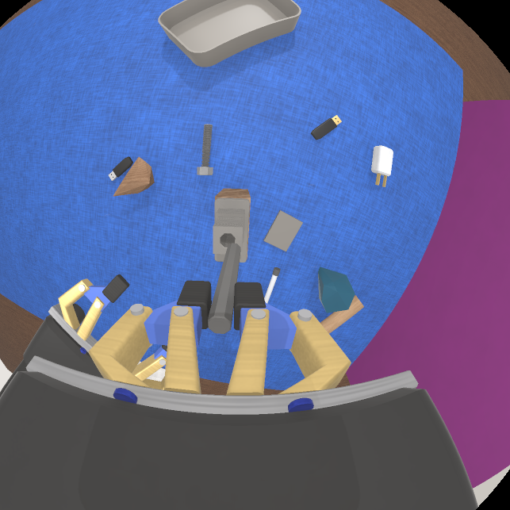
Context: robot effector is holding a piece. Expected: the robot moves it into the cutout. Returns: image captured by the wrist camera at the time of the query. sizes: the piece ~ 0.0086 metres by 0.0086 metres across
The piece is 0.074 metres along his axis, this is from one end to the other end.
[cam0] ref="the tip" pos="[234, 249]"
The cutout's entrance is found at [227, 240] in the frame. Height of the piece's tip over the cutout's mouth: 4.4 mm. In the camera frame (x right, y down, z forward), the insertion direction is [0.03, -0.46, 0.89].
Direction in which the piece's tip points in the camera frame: [0.07, -0.47, 0.88]
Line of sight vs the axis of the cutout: 19 degrees
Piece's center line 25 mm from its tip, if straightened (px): [232, 265]
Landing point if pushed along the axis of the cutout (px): [234, 246]

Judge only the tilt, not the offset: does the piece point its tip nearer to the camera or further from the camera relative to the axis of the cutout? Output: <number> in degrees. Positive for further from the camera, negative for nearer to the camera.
-1

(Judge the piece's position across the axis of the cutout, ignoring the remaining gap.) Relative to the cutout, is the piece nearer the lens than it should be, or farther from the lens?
Farther

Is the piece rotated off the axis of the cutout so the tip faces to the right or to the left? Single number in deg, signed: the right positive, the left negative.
2

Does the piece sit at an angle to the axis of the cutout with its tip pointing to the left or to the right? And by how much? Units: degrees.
2 degrees right

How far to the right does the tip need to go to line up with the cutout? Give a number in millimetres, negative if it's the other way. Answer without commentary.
-5.2

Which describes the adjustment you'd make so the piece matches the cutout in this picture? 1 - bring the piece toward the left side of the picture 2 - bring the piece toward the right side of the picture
1
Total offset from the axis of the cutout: 6.3 mm
